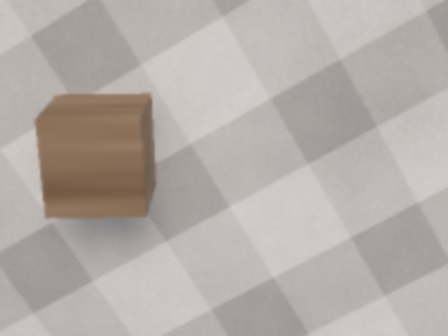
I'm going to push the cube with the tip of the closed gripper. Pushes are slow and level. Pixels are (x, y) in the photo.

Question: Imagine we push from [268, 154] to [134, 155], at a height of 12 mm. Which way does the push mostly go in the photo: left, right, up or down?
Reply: left

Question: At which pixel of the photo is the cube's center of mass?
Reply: [99, 154]

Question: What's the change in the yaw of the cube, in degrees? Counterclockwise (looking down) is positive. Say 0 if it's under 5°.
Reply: 0
